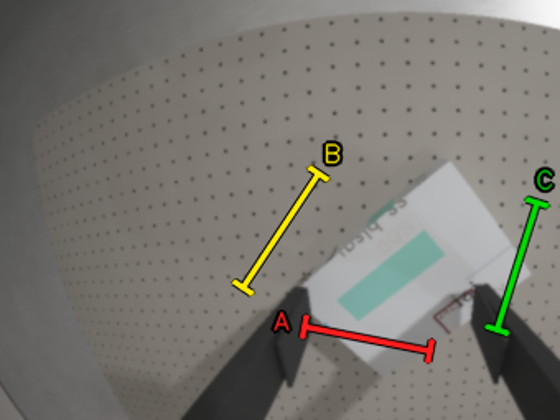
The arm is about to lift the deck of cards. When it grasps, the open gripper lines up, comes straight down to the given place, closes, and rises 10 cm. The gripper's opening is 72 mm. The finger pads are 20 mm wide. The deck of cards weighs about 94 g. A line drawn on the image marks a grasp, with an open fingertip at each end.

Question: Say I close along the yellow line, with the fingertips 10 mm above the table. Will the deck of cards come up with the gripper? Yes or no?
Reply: No
